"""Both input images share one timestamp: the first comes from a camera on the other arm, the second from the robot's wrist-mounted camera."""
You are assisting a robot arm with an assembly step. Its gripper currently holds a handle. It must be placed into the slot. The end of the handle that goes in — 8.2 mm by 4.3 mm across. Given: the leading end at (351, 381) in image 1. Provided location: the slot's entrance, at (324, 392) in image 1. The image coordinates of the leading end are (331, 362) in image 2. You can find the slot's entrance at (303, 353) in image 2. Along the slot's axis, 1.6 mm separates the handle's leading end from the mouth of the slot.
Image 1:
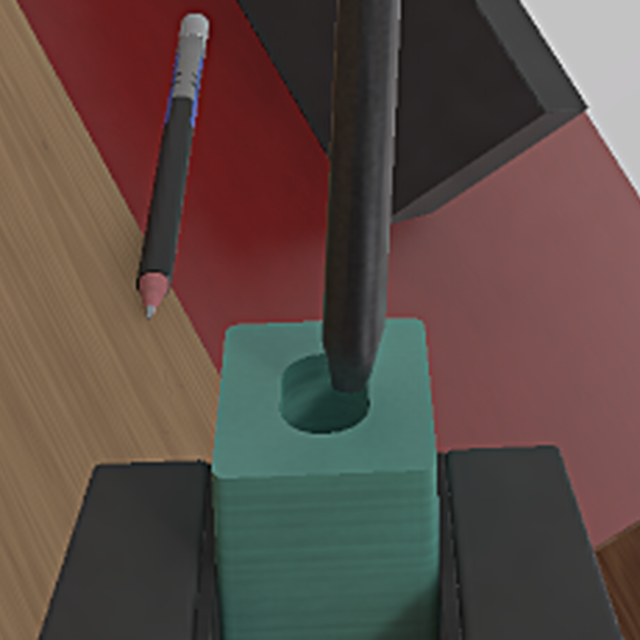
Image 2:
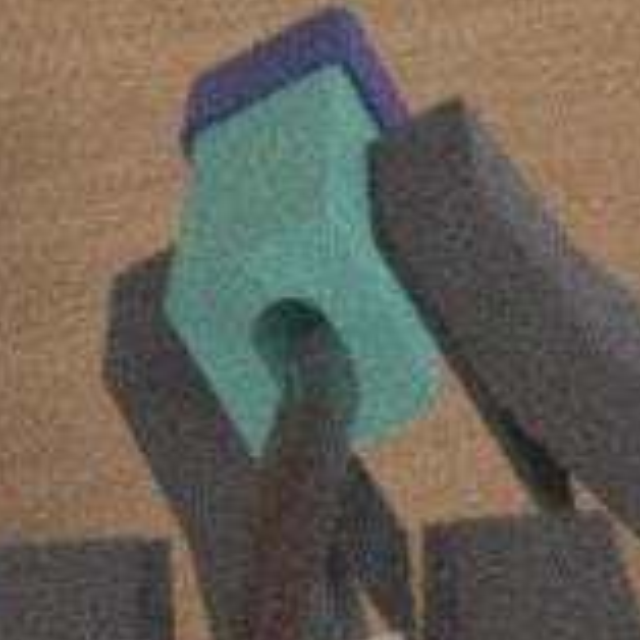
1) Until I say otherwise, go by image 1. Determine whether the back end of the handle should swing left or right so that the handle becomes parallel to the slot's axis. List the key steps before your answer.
Leading end at (351, 381)
20 mm back along its center line: (363, 125)
If it were straight, that would be at (345, 146)
The difference has a component of 19.5 px right
At about 13.19 px/mm, that's 19.5 / 13.19 = 1.5 mm
Its back end leans asin(1.5 / 20) = 4° that way, so its leading end points left
Final answer: left
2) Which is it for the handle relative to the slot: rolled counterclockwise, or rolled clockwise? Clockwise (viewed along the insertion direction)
clockwise
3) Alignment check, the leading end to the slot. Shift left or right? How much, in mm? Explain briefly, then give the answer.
Leading end at (351, 381), slot at (324, 392)
Gap along the axis ≈ 1.6 mm
Pushed straight in, it lands at (352, 400)
Its miss has a component of 26.9 px right
Scale that way ≈ 12.82 px/mm
Offset = 26.9 / 12.82 = 2.1 mm
Final answer: left, 2.1 mm
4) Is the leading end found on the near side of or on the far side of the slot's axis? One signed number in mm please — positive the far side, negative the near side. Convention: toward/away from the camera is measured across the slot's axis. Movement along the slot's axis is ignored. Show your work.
Image 1: leading end at (351, 381), slot at (324, 392)
Image 2: leading end at (331, 362), slot at (303, 353)
Let g be the gap along the axis, d the offset away from image 1's camera, and s the offset to the right in image 1
s ≈ 2.1 mm
In image 1 it looks 0.7 mm out along the axis: 0.83 g + 0.55 d = 0.7
In image 2 it looks 0.6 mm out along the axis: 0.45 g - 0.75 d - 0.48 s = 0.6
Solving: g = 1.6 mm, d = -1.2 mm
Final answer: -1.2
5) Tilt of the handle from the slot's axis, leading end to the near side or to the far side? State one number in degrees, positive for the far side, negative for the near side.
-13
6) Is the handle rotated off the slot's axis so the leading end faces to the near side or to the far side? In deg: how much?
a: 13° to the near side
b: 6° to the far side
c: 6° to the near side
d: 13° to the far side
a
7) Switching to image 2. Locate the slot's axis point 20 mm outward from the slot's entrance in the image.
(296, 472)
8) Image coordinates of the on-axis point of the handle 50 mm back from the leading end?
(282, 545)
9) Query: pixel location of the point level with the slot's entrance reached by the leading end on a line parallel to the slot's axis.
(331, 353)
